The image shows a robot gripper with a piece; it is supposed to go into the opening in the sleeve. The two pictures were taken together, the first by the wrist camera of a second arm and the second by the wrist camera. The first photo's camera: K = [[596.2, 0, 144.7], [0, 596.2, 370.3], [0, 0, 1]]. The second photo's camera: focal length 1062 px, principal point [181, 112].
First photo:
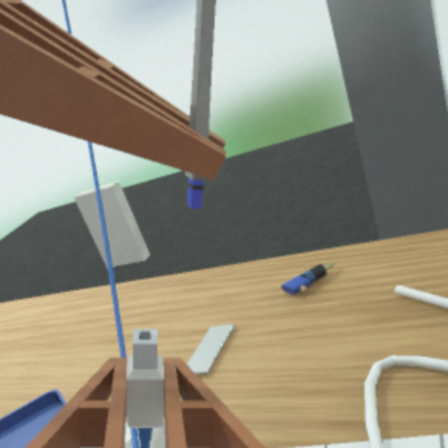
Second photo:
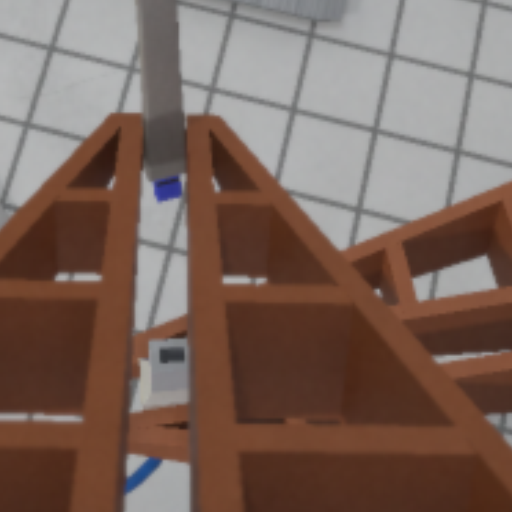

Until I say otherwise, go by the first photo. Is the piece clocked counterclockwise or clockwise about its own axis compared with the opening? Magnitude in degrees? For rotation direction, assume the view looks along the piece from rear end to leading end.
Can't tell exactly from this view: probably between 0.0 deg and 29.0 deg counterclockwise. I'd look again from closer, or from another side.

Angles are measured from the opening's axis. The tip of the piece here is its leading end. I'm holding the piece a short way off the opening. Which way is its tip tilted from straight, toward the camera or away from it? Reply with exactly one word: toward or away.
toward

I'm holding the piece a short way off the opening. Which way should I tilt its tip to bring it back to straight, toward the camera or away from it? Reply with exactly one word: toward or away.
away

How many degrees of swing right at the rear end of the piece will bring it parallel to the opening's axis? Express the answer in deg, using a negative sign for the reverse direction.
-1.0

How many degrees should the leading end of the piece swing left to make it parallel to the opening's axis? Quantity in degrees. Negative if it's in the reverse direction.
-1.0

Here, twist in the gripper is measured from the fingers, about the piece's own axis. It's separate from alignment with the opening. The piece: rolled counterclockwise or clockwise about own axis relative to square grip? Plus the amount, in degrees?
Hard to tell from this view: probably between 2.0 deg clockwise and 27.0 deg counterclockwise. I'd look again from closer, or from another side.
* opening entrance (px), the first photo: [145, 335]
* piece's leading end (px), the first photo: [194, 206]
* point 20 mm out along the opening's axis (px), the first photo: [145, 253]
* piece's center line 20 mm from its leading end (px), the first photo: [200, 100]
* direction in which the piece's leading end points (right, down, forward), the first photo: [-0.02, 0.88, 0.48]
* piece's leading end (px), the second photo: [167, 194]
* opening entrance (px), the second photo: [172, 354]
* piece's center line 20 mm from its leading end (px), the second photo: [162, 103]
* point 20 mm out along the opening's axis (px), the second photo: [173, 289]
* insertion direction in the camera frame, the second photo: [-0.02, 0.66, 0.75]
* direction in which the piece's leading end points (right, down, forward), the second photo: [0.03, 0.67, 0.74]
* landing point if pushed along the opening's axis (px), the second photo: [166, 300]
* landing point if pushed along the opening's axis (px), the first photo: [188, 335]

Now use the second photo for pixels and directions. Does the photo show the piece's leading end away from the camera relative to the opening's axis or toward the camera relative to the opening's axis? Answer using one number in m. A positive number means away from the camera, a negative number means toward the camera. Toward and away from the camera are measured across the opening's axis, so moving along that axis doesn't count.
0.0101

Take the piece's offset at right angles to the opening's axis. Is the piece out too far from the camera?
Yes
